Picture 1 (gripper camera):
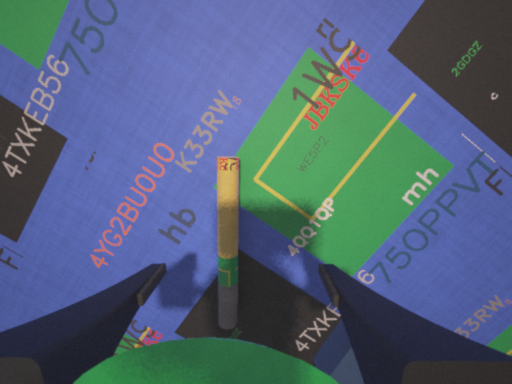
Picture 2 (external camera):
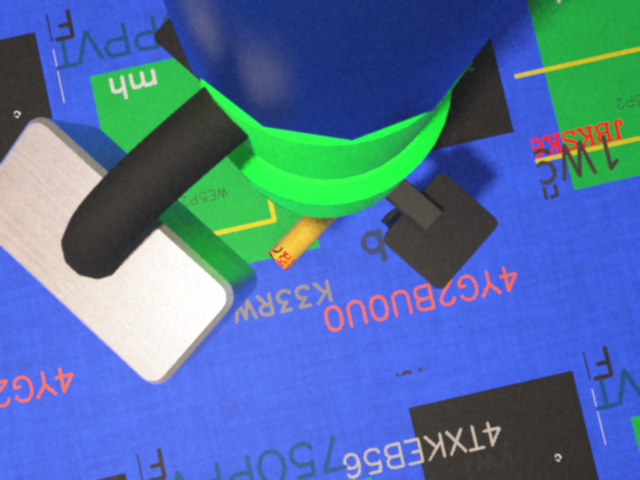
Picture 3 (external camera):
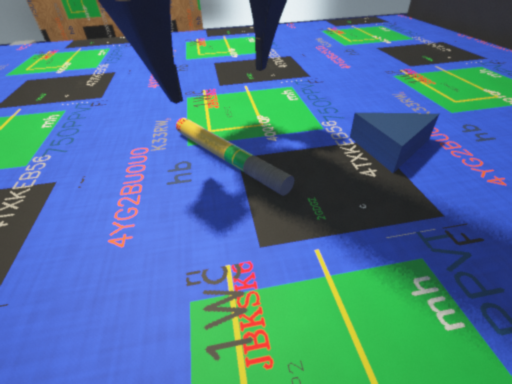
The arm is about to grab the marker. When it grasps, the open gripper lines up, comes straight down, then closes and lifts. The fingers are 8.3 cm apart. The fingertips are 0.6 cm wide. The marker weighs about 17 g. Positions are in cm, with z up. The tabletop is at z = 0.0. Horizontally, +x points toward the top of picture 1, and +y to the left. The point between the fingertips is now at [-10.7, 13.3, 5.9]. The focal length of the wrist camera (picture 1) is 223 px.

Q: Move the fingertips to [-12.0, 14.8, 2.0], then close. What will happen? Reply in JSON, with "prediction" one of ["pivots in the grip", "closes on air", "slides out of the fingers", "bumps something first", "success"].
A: {"prediction": "closes on air"}

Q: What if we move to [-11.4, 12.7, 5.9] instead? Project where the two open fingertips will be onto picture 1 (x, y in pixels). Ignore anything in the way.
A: [178, 278] and [328, 279]

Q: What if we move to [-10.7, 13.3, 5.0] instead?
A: [172, 257] and [314, 257]

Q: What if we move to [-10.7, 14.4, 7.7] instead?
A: [128, 287] and [303, 287]

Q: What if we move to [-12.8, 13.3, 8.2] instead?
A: [152, 332] and [327, 334]

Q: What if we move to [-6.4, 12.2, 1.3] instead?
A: [203, 176] and [320, 175]

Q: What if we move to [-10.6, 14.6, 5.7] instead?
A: [144, 262] and [293, 262]

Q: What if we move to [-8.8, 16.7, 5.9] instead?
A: [99, 233] and [255, 233]

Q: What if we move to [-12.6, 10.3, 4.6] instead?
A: [224, 281] and [357, 282]
